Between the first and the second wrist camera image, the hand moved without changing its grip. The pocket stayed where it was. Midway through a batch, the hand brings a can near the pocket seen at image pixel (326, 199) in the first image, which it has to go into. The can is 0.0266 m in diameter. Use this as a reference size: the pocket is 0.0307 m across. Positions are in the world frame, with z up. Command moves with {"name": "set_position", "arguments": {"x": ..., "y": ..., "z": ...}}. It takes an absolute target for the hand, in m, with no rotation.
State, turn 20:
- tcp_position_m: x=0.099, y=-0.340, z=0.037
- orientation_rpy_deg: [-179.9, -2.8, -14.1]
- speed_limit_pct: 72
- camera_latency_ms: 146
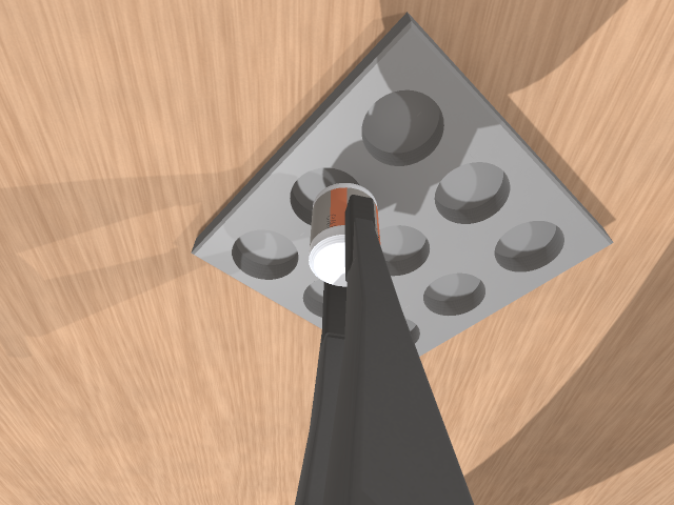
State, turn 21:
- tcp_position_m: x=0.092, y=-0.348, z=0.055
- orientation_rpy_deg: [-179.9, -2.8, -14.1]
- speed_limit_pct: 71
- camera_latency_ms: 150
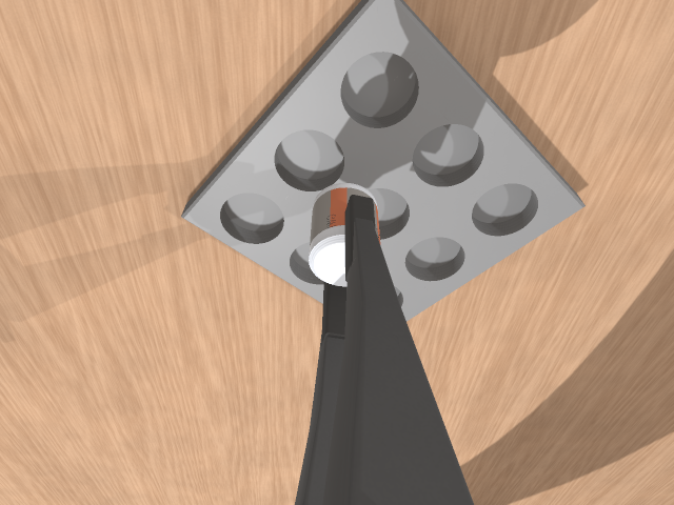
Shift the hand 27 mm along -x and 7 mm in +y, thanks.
{"name": "set_position", "arguments": {"x": 0.065, "y": -0.341, "z": 0.055}}
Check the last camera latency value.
150 ms
